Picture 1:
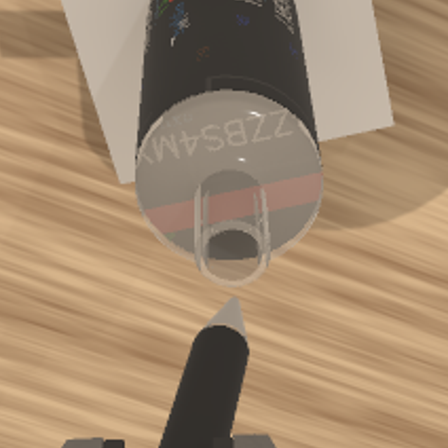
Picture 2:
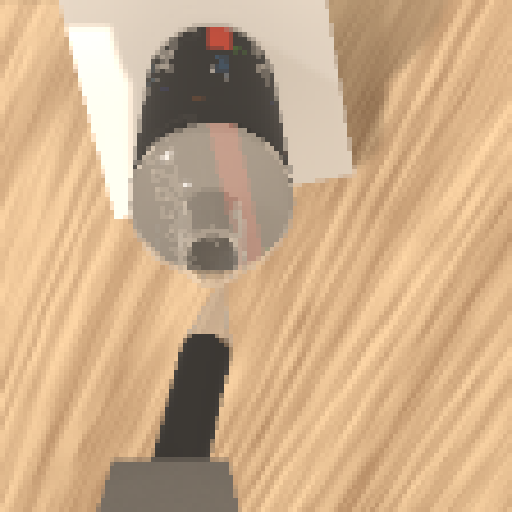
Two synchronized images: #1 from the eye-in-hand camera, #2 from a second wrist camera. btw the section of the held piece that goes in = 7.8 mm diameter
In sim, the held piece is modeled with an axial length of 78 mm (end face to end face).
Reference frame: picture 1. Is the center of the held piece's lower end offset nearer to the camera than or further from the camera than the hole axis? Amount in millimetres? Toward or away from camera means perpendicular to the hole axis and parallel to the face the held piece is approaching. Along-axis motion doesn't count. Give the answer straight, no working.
further, 1.4 mm
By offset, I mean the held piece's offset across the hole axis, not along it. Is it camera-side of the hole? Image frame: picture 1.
No.
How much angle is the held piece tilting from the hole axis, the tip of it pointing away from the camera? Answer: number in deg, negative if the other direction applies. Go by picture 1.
+8.7
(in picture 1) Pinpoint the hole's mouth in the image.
(232, 255)
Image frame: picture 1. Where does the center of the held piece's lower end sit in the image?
(234, 301)
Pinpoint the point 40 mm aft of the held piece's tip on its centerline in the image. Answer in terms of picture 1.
(199, 426)
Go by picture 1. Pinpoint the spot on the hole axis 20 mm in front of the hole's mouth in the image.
(235, 324)
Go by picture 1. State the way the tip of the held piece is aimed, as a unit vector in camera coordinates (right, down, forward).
[0.04, -0.48, 0.88]
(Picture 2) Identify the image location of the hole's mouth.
(212, 258)
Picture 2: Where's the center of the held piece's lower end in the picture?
(221, 288)
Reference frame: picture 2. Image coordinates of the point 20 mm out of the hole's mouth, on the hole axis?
(213, 313)
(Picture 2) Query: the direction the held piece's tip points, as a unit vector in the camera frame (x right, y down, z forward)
[0.07, -0.69, 0.72]
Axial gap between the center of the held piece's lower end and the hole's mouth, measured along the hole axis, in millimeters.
11.5 mm
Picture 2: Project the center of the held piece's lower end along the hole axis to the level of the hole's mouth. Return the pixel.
(220, 258)
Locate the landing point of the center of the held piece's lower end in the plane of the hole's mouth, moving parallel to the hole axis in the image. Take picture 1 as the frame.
(232, 263)
